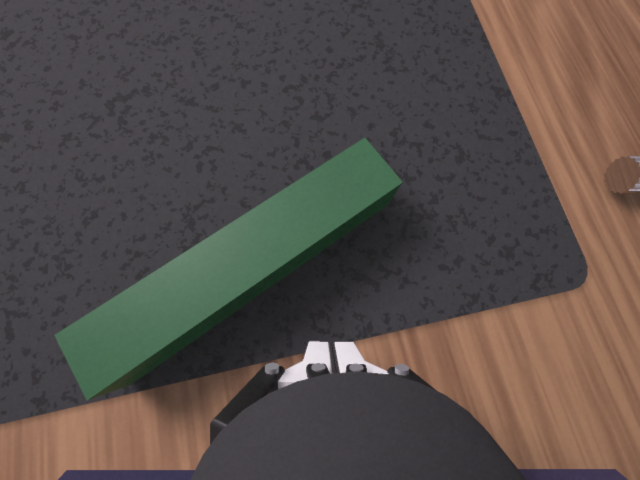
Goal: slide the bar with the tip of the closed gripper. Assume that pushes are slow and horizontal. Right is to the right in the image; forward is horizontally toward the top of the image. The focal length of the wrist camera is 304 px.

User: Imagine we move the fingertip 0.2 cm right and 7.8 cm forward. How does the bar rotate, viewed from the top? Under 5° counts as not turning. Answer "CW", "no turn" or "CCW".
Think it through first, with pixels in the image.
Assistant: The push goes from [330, 367] to [333, 194].
In the image, it goes mostly up.
The center of mass is at [250, 258].
The push's line passes right of the center of mass.
Pushing up, right of the center of mass, turns it counterclockwise.
Answer: CCW
